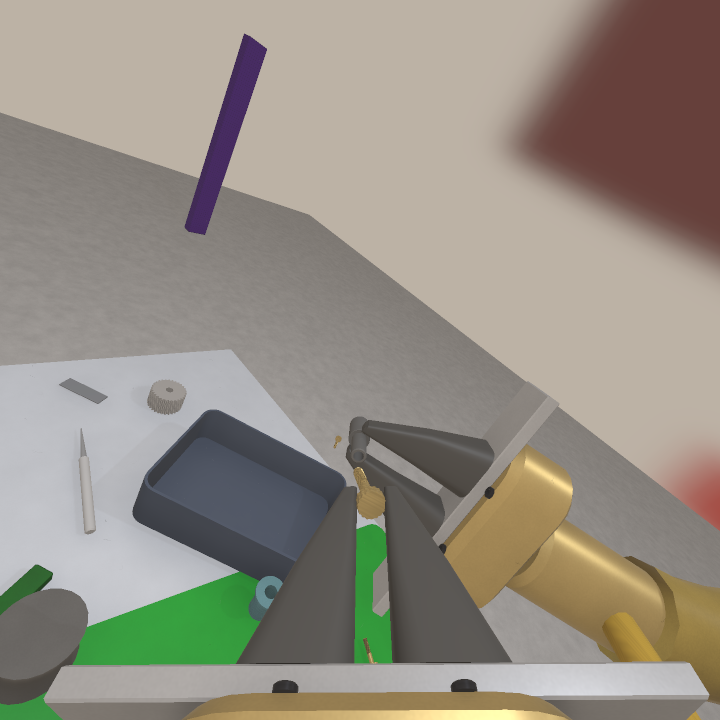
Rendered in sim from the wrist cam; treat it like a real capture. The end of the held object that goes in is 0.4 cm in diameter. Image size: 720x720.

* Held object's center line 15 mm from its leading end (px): x=366, y=491
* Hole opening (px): x=358, y=456
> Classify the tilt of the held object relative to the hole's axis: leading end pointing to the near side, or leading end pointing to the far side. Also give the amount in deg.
6° to the far side
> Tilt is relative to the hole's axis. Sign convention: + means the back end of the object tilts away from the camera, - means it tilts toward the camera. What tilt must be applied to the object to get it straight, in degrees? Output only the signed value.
+6
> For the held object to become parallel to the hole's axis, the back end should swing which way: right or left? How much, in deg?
12° left
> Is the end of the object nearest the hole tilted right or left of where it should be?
left
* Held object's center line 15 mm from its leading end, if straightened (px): x=357, y=495
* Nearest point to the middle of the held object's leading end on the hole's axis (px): x=358, y=473
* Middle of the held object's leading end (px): x=358, y=472
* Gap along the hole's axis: 13 mm
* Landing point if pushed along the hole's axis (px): x=358, y=455
